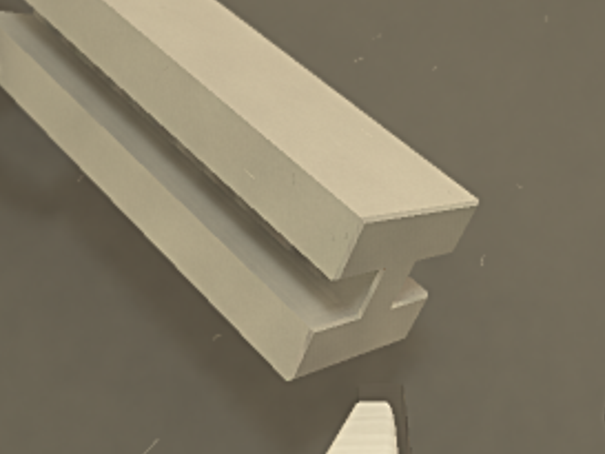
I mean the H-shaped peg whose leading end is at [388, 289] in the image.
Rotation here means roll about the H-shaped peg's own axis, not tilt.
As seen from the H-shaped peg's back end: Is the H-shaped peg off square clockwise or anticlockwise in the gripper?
anticlockwise
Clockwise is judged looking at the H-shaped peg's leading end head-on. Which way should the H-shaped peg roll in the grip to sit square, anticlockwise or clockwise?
anticlockwise
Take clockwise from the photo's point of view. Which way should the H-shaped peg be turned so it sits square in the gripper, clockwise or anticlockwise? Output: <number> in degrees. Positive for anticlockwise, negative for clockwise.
30
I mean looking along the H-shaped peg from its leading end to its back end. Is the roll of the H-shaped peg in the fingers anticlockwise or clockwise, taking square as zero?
clockwise
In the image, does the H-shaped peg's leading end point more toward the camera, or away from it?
toward
